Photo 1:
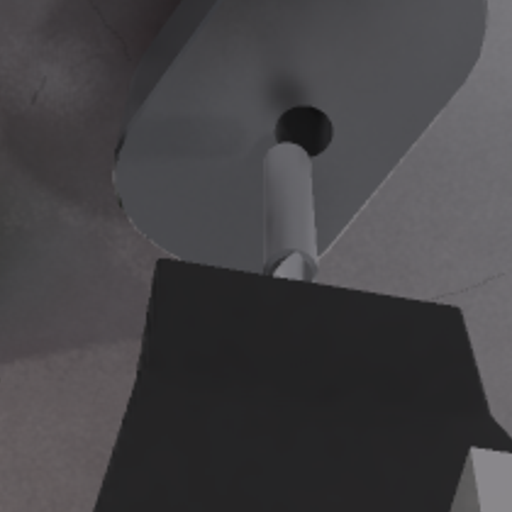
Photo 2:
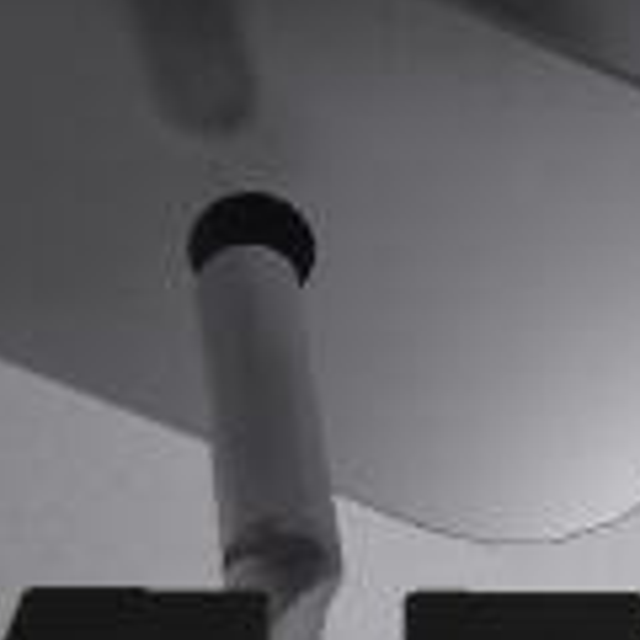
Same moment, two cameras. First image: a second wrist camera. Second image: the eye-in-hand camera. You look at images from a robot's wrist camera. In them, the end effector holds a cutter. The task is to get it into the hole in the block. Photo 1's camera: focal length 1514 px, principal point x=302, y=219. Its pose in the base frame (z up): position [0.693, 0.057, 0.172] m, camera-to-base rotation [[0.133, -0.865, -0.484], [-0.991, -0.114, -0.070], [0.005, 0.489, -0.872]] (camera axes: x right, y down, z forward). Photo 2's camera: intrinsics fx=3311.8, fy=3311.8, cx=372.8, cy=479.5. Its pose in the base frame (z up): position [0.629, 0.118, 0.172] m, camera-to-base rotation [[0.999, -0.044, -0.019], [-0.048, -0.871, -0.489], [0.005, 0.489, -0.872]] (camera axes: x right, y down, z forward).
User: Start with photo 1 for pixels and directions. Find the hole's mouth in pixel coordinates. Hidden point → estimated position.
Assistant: x=303, y=132
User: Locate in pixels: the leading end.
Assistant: x=286, y=163
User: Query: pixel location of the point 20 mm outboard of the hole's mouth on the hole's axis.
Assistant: x=305, y=220
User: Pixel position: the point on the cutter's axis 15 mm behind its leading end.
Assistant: x=288, y=221
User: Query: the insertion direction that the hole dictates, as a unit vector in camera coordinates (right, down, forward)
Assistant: [-0.01, -0.49, 0.87]
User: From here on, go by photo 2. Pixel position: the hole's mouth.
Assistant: x=251, y=250
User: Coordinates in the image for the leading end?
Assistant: x=246, y=287
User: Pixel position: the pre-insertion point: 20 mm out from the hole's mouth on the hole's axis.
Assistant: x=239, y=439
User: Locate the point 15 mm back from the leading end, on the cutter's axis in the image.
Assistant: x=265, y=436
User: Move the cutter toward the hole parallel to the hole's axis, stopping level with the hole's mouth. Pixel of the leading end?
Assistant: x=251, y=215
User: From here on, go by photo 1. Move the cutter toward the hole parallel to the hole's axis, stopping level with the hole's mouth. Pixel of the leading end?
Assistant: x=286, y=129
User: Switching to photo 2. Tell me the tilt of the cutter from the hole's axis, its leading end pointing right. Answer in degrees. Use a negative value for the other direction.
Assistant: -4.9
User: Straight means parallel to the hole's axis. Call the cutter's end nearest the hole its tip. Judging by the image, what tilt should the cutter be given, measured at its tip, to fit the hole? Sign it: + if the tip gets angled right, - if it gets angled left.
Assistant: 4.9°
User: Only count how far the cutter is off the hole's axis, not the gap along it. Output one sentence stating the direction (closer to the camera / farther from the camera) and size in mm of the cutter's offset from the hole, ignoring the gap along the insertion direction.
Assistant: The cutter is 1.9 mm closer to the camera.
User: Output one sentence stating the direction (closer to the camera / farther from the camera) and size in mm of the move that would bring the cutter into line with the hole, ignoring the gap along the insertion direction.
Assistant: Move it 1.9 mm farther from the camera.
